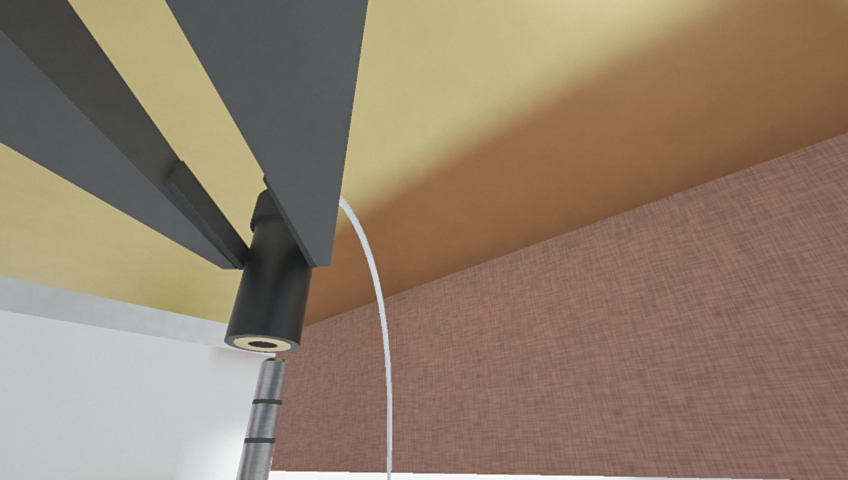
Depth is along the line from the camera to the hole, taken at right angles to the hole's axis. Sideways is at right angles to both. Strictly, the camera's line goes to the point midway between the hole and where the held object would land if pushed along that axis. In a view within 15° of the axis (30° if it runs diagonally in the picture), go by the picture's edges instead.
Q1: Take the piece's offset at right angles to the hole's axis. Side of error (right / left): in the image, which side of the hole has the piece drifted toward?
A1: Right
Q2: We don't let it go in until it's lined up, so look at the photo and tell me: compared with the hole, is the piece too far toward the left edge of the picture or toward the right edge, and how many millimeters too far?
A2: Toward the right edge, 3.6 mm
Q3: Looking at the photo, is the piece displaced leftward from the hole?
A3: No
